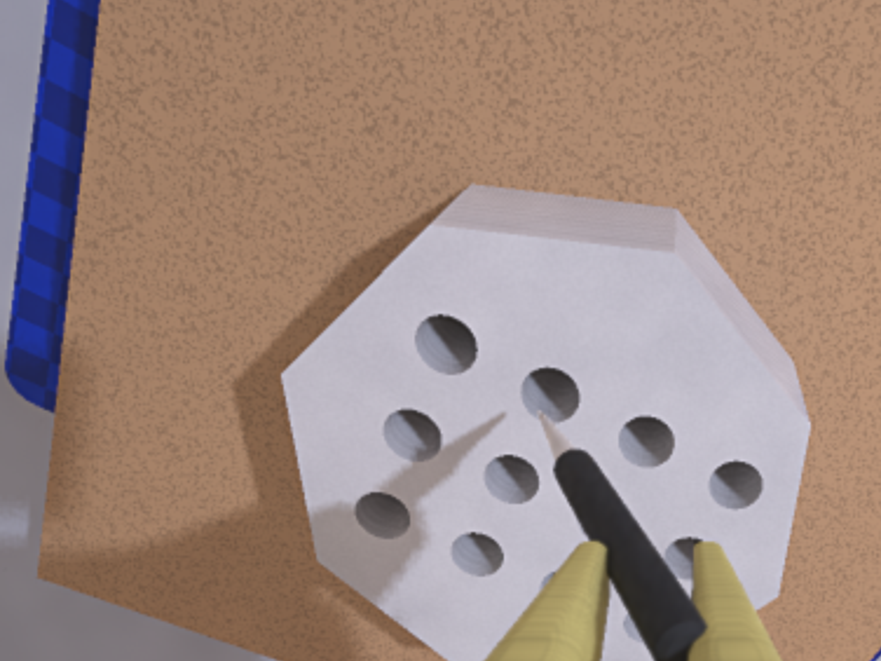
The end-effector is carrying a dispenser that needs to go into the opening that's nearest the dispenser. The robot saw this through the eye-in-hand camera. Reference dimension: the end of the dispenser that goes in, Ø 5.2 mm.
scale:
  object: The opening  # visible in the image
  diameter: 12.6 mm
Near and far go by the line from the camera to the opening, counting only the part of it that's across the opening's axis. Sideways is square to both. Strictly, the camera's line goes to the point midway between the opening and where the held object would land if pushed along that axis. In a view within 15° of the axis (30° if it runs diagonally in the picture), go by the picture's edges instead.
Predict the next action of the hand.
Tilt the dispenser's back end 13.2° left and 14.2° to the far side, pivoting on its tip. Then guide it straight in.

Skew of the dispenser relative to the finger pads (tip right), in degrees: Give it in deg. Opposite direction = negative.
-19.6
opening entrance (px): [550, 395]
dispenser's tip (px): [539, 412]
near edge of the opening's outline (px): [559, 369]
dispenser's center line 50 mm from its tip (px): [592, 498]
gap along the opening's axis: 13.4 mm
